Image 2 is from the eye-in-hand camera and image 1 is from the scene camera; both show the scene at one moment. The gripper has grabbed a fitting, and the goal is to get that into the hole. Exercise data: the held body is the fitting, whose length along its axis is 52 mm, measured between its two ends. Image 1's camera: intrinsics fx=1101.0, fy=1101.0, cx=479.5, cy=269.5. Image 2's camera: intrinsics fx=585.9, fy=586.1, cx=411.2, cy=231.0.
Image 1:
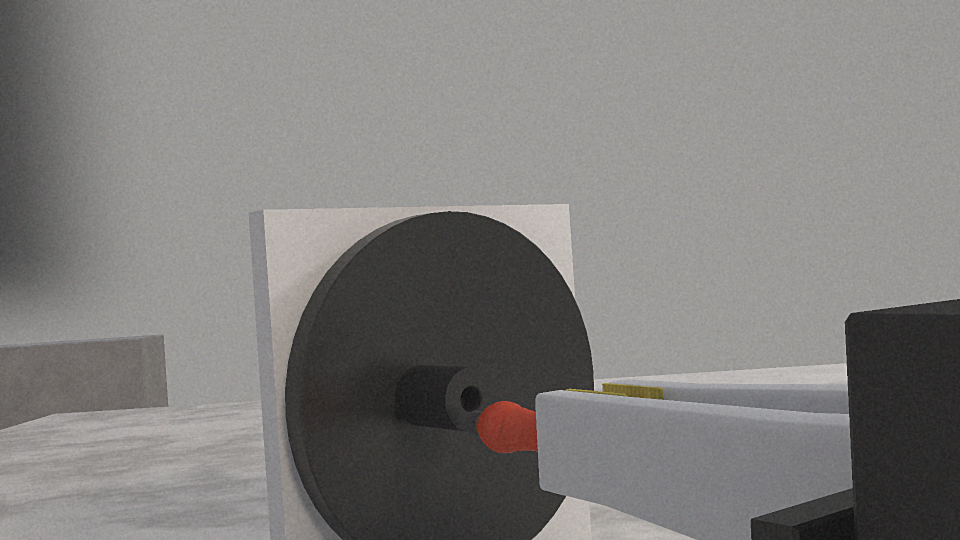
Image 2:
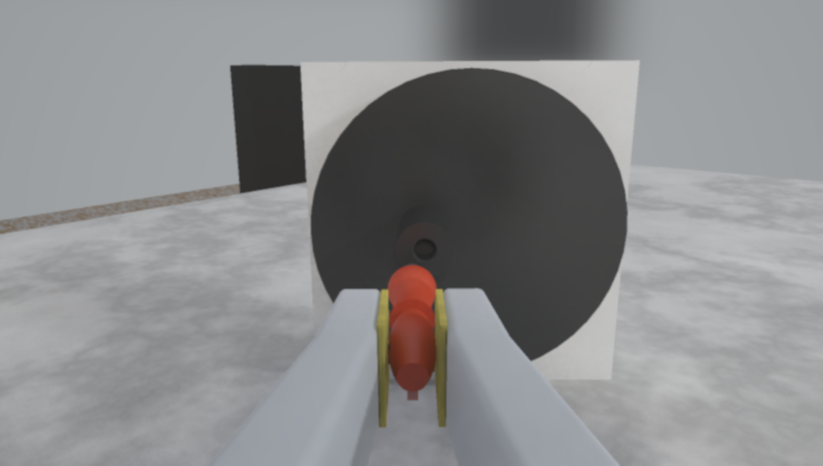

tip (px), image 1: [474, 422]
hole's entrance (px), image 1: [471, 399]
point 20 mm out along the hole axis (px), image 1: [524, 403]
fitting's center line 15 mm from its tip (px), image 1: [515, 428]
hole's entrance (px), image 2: [424, 250]
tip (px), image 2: [412, 273]
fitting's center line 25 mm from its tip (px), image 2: [412, 313]
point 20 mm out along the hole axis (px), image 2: [425, 274]
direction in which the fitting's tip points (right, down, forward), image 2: [0.00, -0.28, 0.96]
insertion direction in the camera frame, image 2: [0.01, -0.25, 0.97]
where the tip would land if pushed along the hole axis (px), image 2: [412, 267]
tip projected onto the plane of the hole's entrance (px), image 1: [461, 421]
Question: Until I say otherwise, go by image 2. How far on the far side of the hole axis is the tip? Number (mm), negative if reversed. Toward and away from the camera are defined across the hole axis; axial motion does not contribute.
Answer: 4.9
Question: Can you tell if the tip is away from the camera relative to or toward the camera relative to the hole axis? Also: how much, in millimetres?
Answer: 4.9 mm away
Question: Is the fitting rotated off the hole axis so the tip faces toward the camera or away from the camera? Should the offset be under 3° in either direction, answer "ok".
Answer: ok
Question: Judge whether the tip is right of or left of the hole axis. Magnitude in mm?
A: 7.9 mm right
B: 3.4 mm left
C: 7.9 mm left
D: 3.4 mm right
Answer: B
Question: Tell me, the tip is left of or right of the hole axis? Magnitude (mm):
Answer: 3.4 mm left
